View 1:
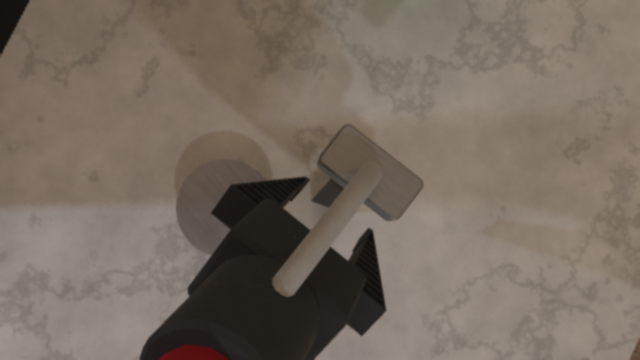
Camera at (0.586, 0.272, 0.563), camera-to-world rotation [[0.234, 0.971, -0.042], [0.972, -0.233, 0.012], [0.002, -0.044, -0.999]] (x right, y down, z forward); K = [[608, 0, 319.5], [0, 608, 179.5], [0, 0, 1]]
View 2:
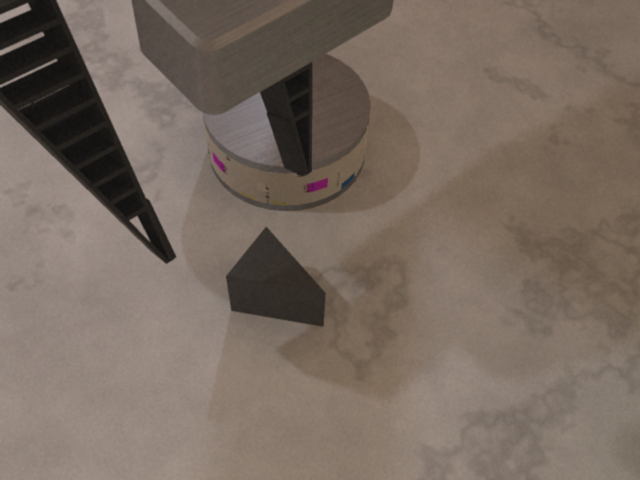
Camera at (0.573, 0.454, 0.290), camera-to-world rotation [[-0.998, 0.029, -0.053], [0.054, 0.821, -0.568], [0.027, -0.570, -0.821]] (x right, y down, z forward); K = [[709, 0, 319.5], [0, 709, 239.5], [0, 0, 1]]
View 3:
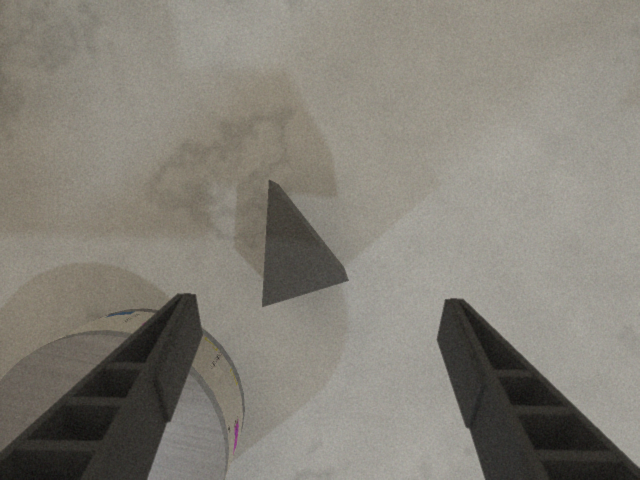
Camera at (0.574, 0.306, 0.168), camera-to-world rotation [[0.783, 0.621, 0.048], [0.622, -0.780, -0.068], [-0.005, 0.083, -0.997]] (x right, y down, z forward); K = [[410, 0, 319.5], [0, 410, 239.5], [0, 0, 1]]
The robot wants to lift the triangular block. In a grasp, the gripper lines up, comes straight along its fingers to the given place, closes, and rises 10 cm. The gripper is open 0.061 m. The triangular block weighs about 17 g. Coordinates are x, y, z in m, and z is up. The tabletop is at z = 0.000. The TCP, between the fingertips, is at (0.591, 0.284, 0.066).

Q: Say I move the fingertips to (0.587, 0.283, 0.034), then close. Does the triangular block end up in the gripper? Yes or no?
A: No

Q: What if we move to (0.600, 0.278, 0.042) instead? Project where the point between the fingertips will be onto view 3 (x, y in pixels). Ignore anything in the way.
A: (330, 327)

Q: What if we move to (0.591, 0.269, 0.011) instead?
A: (297, 307)

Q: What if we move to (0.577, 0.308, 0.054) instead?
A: (334, 204)

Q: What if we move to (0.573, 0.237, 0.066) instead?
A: (150, 412)

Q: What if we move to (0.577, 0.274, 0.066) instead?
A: (252, 311)

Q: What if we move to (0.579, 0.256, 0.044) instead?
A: (234, 343)
